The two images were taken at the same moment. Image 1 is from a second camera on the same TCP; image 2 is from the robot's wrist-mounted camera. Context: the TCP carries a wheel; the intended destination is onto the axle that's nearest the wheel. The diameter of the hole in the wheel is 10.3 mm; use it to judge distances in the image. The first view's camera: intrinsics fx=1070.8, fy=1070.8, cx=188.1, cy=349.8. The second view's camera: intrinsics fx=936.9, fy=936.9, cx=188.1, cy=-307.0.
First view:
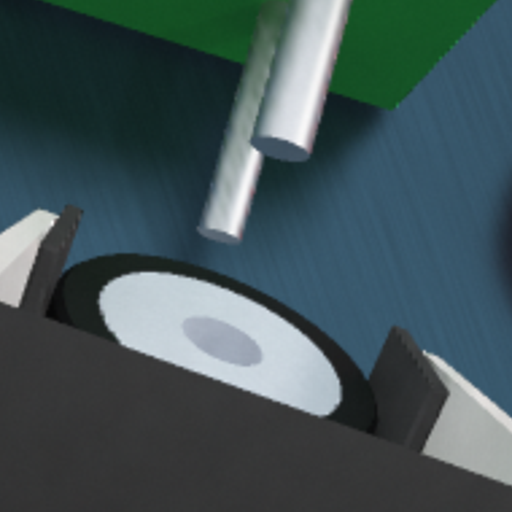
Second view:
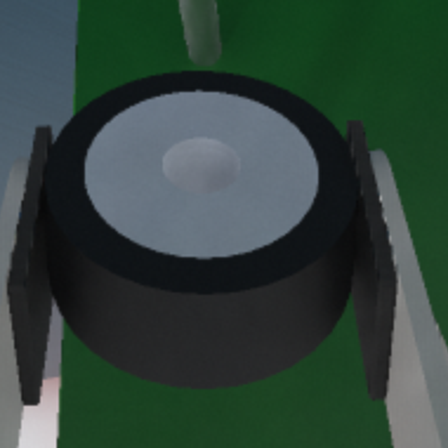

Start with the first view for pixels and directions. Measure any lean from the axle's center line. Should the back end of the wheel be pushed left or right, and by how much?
Right, 9°

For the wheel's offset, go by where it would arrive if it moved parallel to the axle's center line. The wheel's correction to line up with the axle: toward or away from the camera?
Away

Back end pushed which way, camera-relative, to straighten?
Toward the camera.

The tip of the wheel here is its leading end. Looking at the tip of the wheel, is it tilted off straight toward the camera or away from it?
Toward
